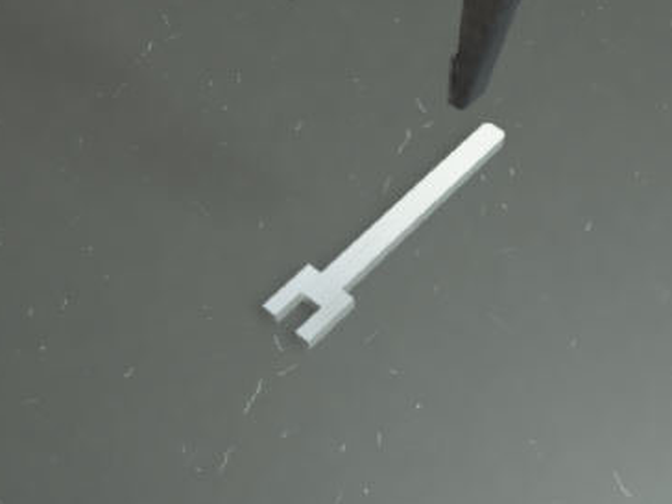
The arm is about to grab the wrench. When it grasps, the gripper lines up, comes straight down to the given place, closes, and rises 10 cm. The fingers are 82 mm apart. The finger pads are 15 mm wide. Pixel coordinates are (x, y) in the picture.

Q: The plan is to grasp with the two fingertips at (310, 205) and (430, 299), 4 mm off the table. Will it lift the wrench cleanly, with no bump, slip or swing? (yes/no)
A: yes
